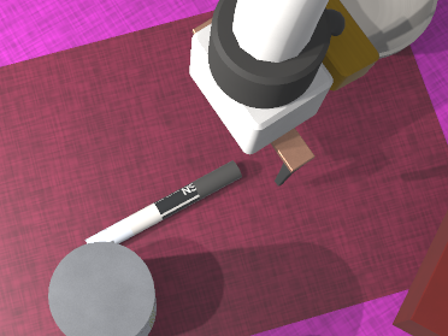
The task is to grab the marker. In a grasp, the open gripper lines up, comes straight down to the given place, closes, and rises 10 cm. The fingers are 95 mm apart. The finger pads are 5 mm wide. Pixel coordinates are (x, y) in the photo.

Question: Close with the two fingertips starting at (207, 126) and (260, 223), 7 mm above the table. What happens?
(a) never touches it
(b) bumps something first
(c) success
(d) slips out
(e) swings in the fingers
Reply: c
